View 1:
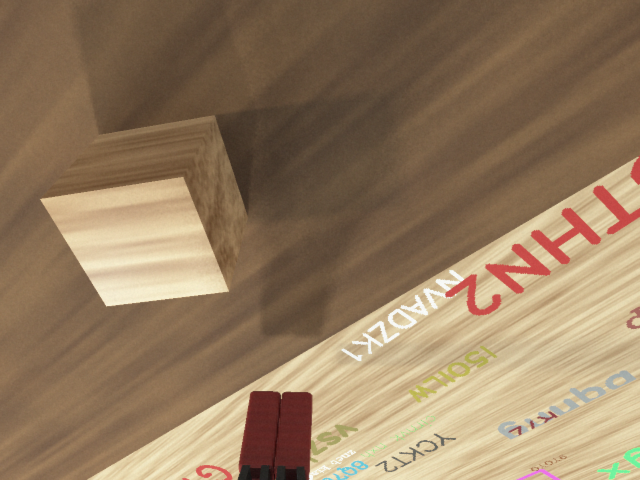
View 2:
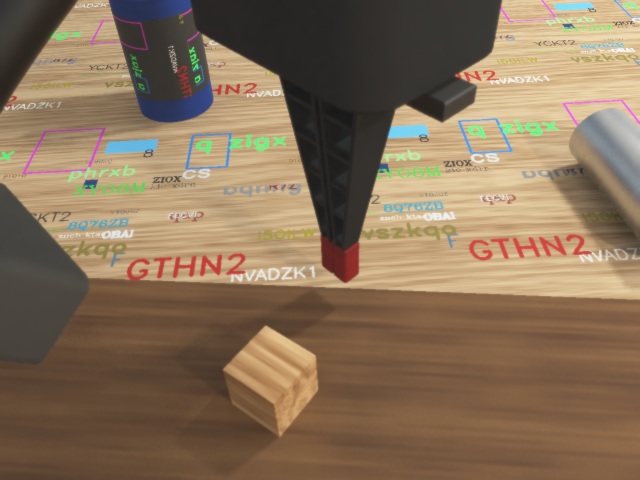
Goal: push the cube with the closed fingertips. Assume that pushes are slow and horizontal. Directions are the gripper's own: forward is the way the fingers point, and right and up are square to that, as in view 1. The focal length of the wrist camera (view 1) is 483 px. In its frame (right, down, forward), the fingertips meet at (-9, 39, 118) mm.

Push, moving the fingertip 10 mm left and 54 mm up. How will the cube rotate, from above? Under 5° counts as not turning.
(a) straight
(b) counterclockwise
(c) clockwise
b
